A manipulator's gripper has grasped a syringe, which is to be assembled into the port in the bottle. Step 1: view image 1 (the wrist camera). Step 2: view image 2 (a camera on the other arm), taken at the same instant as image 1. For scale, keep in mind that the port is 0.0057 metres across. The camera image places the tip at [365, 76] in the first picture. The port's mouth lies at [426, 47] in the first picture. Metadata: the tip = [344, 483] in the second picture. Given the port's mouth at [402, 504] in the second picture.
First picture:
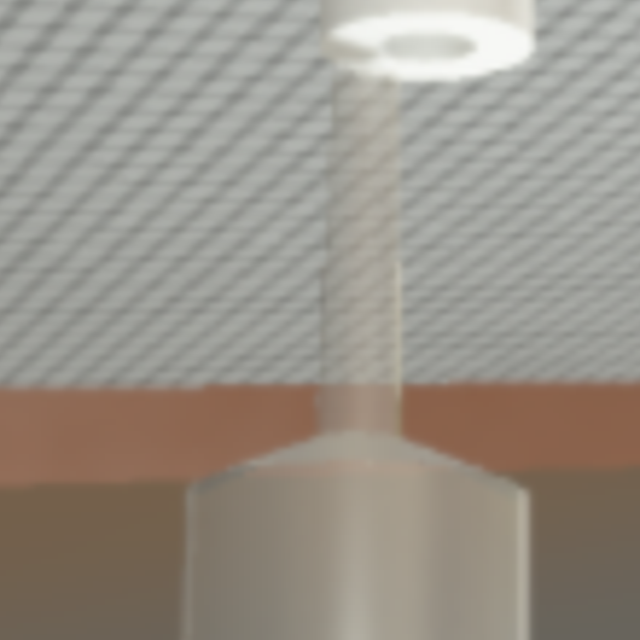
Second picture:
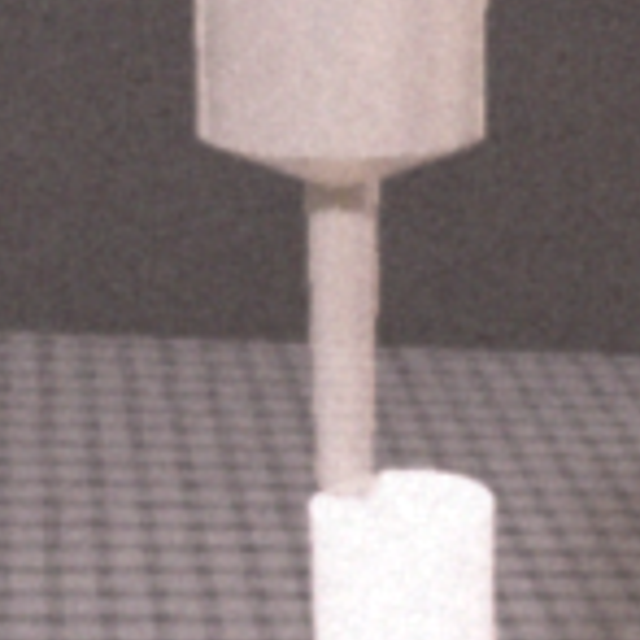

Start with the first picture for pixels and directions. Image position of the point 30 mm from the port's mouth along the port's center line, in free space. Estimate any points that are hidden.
[431, 583]

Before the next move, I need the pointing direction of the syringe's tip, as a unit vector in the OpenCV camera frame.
[0.00, -0.95, 0.31]

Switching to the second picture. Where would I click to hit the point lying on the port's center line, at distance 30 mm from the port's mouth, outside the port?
[394, 61]

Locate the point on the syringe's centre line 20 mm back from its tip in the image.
[342, 192]

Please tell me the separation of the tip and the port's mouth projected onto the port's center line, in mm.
1

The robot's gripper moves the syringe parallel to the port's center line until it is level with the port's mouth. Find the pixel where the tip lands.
[345, 497]

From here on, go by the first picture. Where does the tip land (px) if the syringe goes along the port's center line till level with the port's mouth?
[365, 59]

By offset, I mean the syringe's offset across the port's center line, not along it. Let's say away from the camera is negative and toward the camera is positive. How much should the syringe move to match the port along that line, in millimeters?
+2 mm

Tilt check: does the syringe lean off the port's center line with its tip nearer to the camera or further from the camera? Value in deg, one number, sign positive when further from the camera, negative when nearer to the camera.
2.0

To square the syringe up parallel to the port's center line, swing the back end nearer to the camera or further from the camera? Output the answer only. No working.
further
